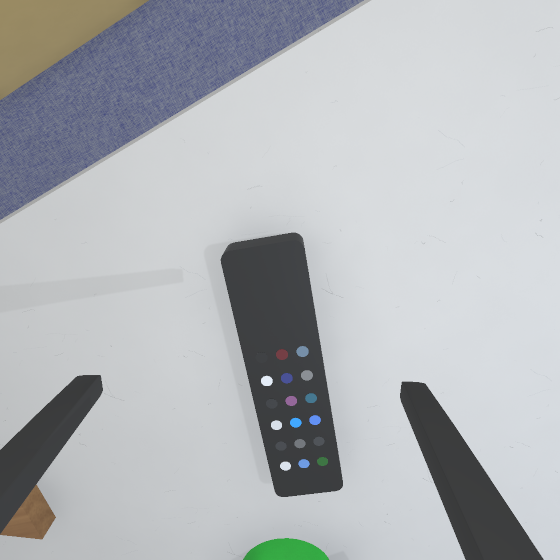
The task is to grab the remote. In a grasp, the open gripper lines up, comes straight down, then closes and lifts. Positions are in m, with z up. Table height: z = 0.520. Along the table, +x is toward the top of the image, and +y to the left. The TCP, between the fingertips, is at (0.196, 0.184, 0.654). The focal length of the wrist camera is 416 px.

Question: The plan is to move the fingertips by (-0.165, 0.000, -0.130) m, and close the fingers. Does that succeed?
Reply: No.
